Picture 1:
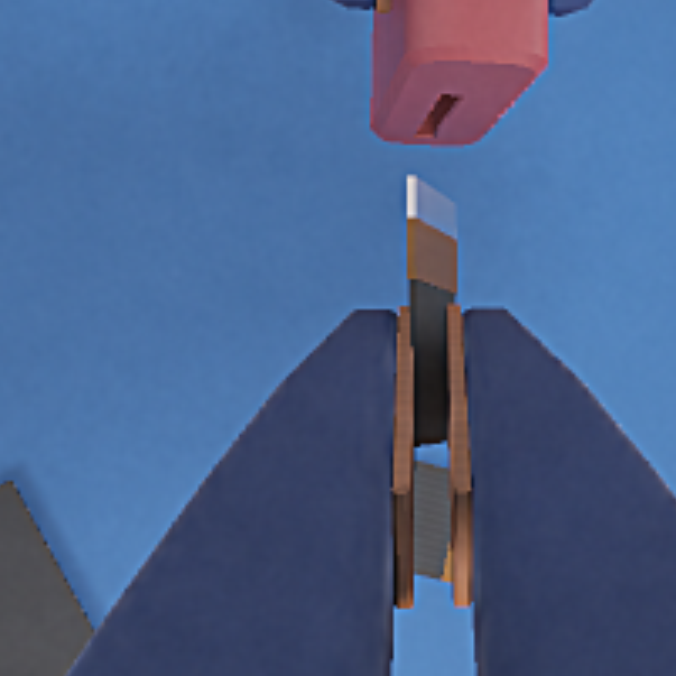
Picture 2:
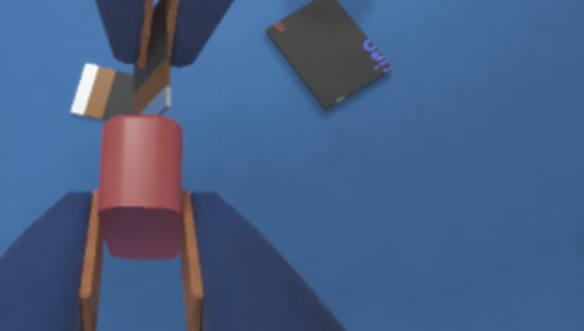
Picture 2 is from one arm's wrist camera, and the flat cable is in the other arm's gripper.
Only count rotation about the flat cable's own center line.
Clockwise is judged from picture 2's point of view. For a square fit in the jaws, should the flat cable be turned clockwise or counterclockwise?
Counterclockwise
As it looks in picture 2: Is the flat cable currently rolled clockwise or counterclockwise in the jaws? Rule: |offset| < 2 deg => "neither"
Clockwise
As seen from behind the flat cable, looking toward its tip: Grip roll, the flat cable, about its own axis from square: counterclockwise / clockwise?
Counterclockwise
